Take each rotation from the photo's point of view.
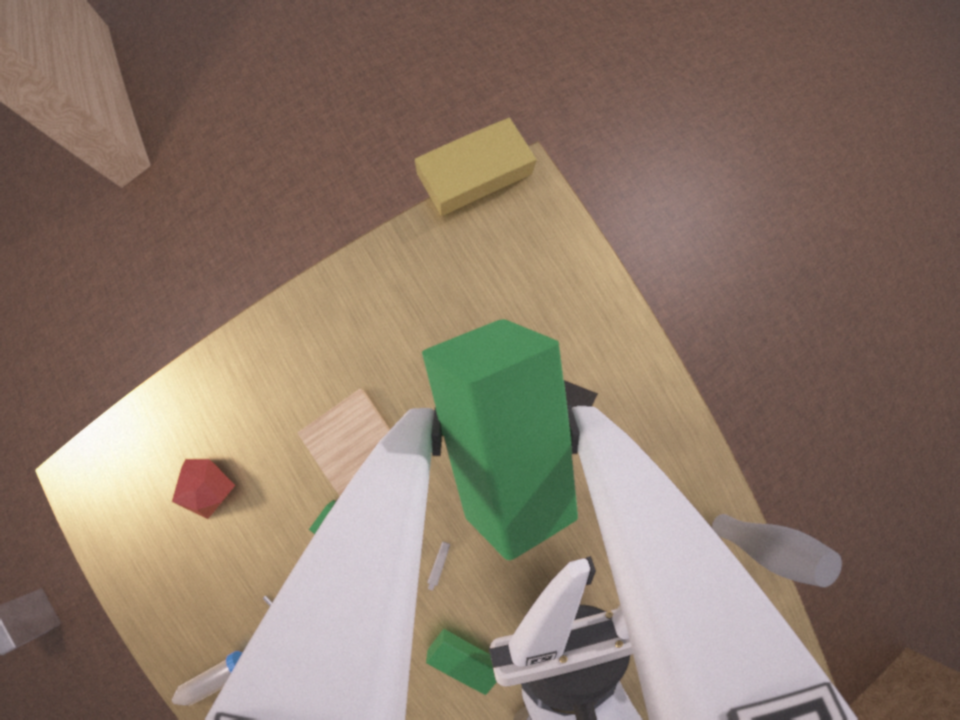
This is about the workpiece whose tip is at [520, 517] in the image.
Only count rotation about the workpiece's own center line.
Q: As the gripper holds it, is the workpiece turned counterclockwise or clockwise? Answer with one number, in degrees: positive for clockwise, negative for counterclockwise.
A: -31
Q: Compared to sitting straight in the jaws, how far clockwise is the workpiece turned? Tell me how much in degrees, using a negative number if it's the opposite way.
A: -31
